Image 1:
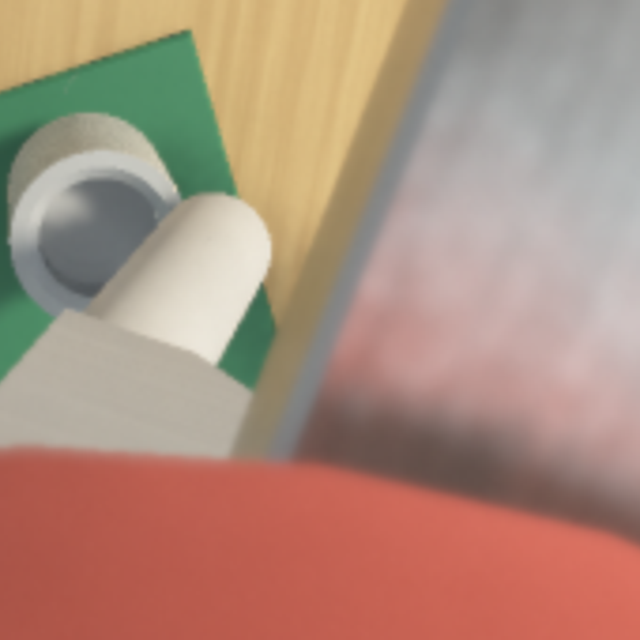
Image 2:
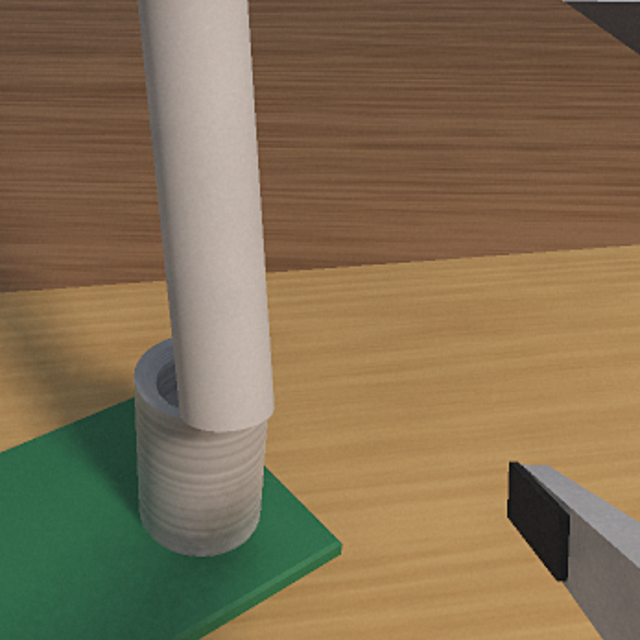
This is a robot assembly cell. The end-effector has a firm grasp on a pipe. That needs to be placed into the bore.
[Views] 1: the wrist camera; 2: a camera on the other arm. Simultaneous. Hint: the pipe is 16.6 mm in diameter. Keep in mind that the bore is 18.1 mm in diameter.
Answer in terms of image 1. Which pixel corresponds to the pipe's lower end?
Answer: (213, 249)
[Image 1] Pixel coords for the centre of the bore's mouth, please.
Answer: (100, 241)
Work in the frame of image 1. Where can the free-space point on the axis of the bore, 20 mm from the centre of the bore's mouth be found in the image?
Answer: (109, 274)
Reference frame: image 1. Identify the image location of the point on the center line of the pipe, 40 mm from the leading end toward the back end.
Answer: (159, 327)
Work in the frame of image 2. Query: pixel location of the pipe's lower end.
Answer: (226, 409)
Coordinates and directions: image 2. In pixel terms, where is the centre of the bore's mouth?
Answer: (202, 374)
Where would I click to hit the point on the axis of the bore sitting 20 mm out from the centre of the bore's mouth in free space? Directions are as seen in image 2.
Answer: (203, 288)
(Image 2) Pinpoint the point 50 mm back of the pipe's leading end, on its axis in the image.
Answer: (202, 121)
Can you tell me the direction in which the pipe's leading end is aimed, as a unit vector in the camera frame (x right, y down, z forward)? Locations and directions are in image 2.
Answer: [0.09, 0.95, 0.29]
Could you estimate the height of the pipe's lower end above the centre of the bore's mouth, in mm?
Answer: 5 mm
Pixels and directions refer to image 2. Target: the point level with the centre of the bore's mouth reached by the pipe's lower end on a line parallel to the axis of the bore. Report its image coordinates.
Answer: (226, 429)
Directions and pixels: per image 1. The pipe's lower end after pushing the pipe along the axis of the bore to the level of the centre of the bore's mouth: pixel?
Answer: (209, 242)
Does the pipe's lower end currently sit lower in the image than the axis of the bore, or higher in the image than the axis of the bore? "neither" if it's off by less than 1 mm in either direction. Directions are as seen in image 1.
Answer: neither
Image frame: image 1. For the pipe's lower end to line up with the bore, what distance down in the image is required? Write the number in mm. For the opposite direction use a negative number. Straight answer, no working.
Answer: 0
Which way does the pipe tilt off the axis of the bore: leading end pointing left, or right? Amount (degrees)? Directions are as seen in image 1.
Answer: Right, 16.8 degrees
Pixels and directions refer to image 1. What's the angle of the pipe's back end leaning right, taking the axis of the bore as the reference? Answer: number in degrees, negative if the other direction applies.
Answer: -16.8
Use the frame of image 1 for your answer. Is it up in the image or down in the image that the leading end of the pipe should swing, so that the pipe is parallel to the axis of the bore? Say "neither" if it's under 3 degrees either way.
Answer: neither
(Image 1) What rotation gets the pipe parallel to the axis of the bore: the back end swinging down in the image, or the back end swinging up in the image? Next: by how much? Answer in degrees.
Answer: Up, 1.1 degrees
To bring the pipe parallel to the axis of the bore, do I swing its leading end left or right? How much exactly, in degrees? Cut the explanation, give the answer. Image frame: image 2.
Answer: Left, 6.2 degrees
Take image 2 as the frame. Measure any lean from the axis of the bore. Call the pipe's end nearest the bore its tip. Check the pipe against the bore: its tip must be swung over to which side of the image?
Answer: Left
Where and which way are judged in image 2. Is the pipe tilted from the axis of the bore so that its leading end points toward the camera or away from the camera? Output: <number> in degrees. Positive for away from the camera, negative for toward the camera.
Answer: -15.7
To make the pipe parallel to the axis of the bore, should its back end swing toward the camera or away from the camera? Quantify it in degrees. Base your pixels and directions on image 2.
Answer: Toward, 15.7 degrees
